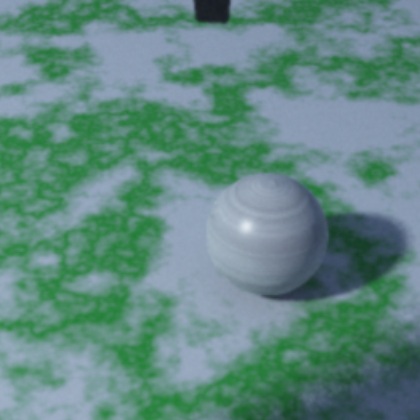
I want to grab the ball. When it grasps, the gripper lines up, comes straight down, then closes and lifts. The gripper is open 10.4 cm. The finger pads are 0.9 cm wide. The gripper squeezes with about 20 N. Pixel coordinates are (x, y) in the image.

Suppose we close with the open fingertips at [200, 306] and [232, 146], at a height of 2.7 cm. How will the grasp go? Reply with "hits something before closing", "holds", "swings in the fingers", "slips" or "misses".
slips
